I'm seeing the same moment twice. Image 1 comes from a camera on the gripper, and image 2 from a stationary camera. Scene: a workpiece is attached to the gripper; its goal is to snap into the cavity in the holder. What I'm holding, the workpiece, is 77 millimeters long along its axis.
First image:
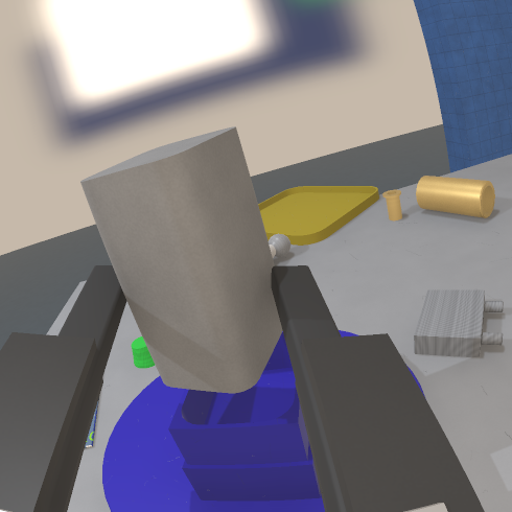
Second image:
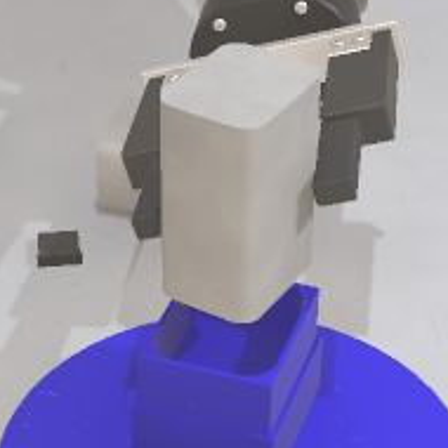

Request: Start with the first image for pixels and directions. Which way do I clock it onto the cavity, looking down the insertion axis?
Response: Counterclockwise

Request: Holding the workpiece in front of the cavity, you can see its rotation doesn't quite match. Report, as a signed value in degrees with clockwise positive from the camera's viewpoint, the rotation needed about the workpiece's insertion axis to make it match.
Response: -13 degrees

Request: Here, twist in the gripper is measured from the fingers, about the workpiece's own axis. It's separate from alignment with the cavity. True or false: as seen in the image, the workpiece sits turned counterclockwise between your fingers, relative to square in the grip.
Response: False

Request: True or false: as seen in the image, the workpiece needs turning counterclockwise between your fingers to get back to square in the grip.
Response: True

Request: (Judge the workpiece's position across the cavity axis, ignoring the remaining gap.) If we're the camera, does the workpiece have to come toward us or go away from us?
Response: away from us

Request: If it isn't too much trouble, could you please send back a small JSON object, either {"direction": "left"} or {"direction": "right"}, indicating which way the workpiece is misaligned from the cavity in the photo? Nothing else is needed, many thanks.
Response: {"direction": "left"}
